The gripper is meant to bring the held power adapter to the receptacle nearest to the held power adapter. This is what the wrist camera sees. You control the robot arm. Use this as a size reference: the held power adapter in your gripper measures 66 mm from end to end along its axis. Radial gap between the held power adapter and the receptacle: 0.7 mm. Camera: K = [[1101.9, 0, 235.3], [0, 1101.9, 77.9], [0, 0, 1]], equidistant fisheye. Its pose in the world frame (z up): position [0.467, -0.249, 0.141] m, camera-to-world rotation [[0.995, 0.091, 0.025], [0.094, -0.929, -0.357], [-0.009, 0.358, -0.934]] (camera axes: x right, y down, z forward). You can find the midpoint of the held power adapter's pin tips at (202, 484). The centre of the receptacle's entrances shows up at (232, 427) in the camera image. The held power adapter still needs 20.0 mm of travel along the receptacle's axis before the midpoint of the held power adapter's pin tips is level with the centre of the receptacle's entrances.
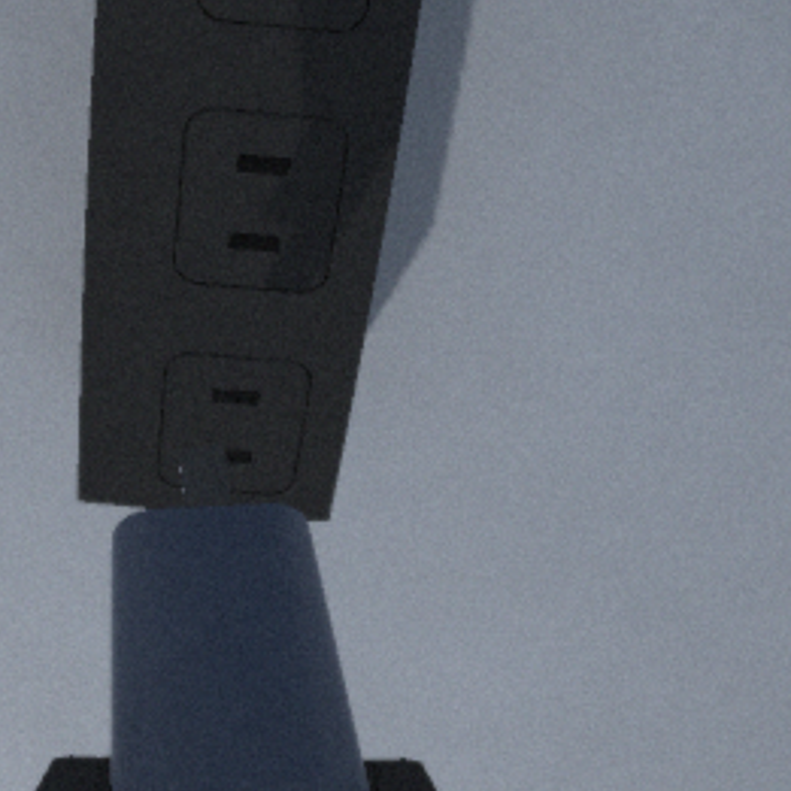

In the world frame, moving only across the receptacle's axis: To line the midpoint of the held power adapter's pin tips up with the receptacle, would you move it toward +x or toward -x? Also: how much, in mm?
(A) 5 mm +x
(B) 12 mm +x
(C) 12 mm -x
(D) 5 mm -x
A
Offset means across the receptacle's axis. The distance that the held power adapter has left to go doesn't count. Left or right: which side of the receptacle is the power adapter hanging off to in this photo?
left
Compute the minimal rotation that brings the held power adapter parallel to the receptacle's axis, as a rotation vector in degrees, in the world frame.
[4, -5, 0]
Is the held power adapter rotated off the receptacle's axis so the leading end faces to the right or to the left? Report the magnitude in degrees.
left, 5 degrees
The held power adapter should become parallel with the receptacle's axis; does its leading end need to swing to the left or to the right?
right
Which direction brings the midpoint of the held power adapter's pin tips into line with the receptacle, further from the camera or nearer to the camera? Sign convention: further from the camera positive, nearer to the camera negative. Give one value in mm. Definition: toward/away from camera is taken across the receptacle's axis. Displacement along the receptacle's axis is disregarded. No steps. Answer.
5
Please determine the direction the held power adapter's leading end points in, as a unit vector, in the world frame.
[-0.09, -0.07, -0.99]
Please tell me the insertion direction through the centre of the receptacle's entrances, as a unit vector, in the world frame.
[0.00, 0.00, -1.00]
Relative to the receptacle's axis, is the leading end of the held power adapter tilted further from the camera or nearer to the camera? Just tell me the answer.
further
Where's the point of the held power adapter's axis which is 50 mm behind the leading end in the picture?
(231, 752)
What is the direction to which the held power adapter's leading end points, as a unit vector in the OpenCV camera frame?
[-0.09, -0.30, 0.95]
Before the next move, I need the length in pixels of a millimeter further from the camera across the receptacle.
4.7
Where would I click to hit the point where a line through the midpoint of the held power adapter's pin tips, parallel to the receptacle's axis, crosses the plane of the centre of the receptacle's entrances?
(206, 402)
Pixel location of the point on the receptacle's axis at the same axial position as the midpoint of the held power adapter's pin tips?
(230, 510)
